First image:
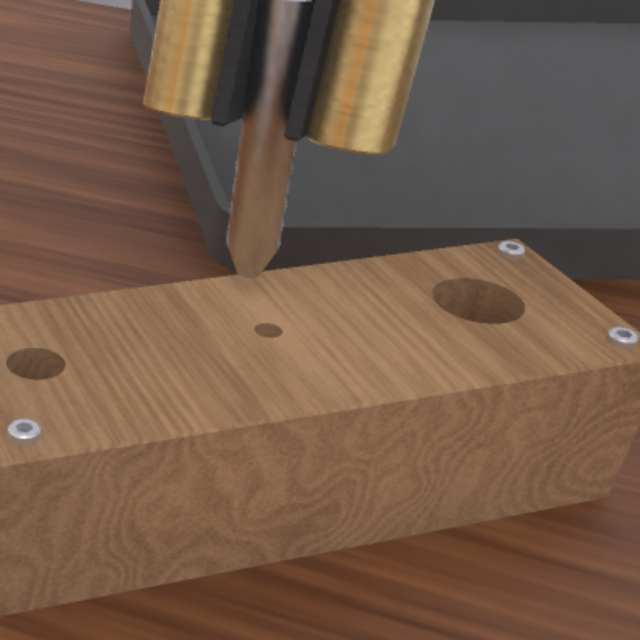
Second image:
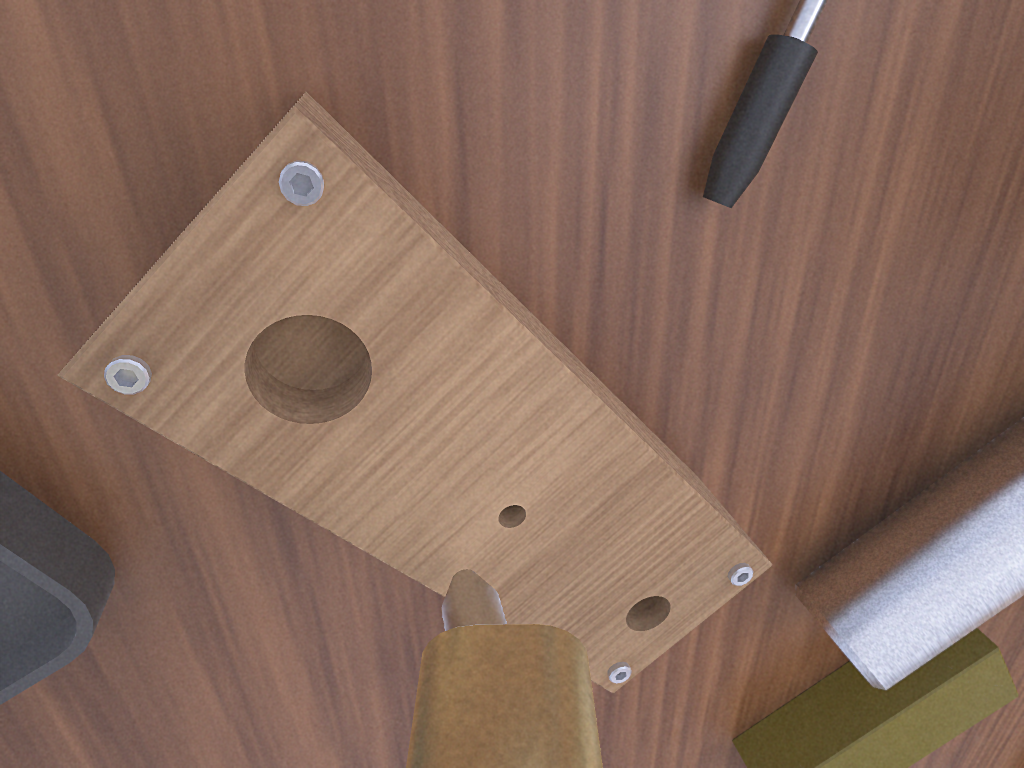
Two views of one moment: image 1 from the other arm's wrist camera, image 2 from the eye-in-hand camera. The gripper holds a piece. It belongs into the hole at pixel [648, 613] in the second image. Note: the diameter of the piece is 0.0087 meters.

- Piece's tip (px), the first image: (248, 272)
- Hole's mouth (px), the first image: (35, 363)
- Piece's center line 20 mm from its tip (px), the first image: (266, 154)
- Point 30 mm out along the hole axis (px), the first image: (43, 176)
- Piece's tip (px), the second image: (464, 578)
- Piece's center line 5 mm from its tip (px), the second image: (470, 603)
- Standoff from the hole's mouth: 4.5 mm
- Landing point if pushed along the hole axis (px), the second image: (459, 558)
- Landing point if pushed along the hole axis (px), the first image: (244, 296)
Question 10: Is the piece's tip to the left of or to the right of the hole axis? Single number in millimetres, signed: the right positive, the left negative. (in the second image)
-26.6
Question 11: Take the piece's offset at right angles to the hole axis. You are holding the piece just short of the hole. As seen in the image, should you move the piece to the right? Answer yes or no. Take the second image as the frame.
Yes
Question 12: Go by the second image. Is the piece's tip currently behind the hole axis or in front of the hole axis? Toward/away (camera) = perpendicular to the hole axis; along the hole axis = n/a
In front
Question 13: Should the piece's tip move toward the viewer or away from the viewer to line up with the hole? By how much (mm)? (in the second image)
32.5 mm away
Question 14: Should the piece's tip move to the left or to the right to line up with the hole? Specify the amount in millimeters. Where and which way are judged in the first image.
32.1 mm left
